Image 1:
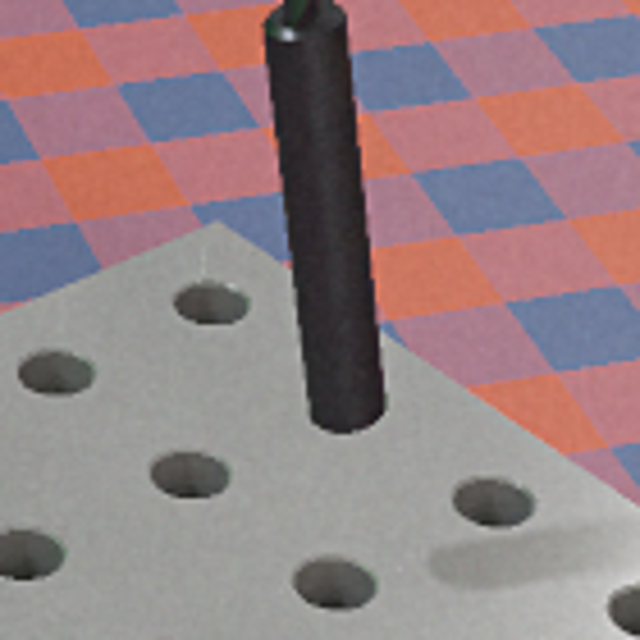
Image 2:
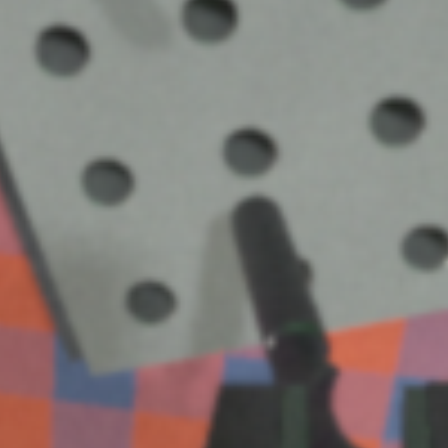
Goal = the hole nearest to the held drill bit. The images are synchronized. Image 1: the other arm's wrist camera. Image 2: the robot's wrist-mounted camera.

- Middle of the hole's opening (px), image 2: [249, 153]
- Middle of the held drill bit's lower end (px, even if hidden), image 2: [256, 218]

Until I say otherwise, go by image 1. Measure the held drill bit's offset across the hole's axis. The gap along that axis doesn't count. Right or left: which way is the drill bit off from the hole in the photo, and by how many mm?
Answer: Left, 0.9 mm

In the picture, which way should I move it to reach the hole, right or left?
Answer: right
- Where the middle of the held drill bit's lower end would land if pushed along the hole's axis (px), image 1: [327, 570]
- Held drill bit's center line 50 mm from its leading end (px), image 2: [313, 397]
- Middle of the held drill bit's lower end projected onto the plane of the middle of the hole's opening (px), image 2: [262, 154]

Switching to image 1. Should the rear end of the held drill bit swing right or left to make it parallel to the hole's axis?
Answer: Right

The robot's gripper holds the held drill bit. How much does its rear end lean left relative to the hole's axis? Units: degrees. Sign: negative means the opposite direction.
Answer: 13
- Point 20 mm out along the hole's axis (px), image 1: [359, 415]

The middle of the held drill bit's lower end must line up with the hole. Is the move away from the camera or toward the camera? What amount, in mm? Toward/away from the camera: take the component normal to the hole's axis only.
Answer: Toward, 1.7 mm
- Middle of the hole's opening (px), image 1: [335, 581]
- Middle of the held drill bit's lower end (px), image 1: [348, 417]

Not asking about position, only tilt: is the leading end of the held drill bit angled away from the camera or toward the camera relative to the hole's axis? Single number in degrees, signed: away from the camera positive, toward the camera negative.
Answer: -4

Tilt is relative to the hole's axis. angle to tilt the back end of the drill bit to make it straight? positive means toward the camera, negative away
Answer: +4°
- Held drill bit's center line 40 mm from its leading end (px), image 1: [303, 14]
